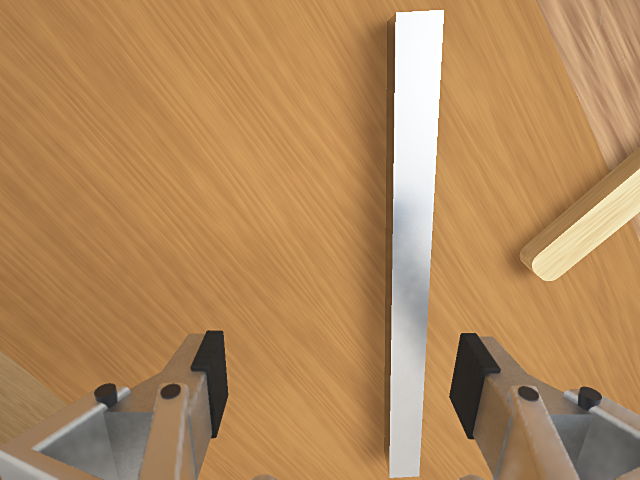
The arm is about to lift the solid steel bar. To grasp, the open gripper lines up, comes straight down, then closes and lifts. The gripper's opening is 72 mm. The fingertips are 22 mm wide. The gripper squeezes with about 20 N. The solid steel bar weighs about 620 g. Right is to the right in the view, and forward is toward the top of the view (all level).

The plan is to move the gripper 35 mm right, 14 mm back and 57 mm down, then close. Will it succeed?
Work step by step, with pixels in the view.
Open fingertips: (331, 308) and (483, 310)
Their height above the table: 26 mm
Way in: clear.
Between the pads: nothing. They close 8 mm short of it.
Answer: No.
